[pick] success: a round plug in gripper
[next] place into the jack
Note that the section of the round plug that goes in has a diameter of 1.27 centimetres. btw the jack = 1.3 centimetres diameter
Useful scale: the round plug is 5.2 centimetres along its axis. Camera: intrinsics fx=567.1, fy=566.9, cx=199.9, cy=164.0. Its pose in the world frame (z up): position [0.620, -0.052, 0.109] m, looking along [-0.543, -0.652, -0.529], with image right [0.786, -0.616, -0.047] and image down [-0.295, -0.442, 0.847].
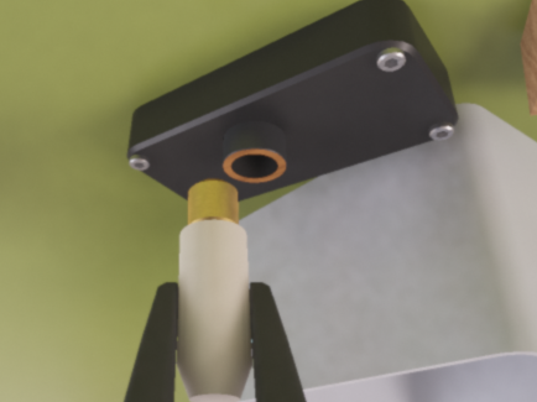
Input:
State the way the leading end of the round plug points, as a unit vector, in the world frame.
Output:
[-0.06, -0.01, -1.00]
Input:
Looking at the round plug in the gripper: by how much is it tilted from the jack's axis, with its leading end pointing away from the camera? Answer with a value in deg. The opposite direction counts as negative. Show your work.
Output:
If it were straight, the round plug would be seen about 60° from end-on
It's seen about 58° from end-on
Its rear end leans 60 - 58 = 2° towards the camera, so its leading end points away from the camera
Final answer: 2
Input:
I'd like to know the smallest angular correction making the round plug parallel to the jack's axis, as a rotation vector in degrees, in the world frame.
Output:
[1, -4, 0]
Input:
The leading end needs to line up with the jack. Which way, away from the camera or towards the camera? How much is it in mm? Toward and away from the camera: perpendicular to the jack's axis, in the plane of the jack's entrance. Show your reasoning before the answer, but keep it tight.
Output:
Leading end at x=212, y=187, jack at x=254, y=166
Gap along the axis ≈ 10.2 mm
Pushed straight in, it lands at x=214, y=154
Its miss has a component of 10.9 px towards the camera
Scale that way ≈ 1.97 px/mm
Offset = 10.9 / 1.97 = 5.5 mm
Final answer: Away, 5.5 mm
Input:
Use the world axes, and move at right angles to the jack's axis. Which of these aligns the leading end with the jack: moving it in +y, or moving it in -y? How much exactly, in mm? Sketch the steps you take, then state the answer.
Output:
Move right ≈ 11.0 mm, along [0.81, -0.58, 0.00]
Move away from the camera ≈ 5.5 mm, along [-0.58, -0.81, 0.00]
y: 11.0 × -0.58 + 5.5 × -0.81 = -10.8 mm
Final answer: -y, 10.8 mm
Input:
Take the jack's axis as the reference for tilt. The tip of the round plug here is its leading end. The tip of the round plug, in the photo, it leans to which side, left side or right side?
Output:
left
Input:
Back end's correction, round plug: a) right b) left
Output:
b
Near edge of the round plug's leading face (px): x=212, y=178
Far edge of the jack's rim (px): x=253, y=178
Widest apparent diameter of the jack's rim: 47 px
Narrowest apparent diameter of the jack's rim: 25 px
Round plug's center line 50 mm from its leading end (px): x=214, y=389
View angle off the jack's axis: 58°
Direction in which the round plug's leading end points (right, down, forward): [0.01, -0.82, 0.57]
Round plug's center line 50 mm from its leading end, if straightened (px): x=204, y=391
